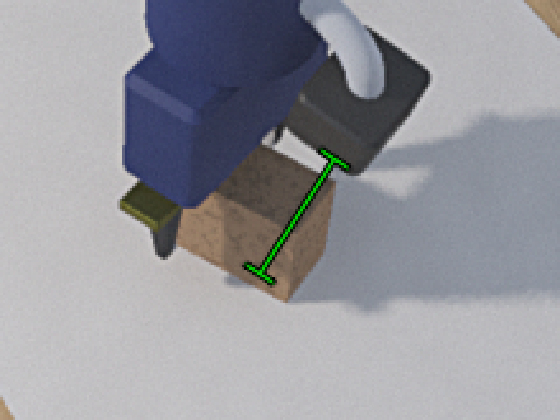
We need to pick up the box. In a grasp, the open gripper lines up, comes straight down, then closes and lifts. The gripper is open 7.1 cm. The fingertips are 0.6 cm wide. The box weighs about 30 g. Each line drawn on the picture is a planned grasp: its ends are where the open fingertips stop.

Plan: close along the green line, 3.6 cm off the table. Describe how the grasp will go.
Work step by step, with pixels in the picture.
Open fingertips: [259, 273] and [334, 159]
Way in: clear.
The fingers overlap it by 1.6 cm from their tips.
Width at the pads: 3.3 cm
Once gripped, the pads press on it head-on.
Weight: about 30 g
Center of mass: [244, 208], 2.4 cm horizontally from the middle of where it's gripped
The pads can hold that.
Answer: It's held firmly, and lifts cleanly.
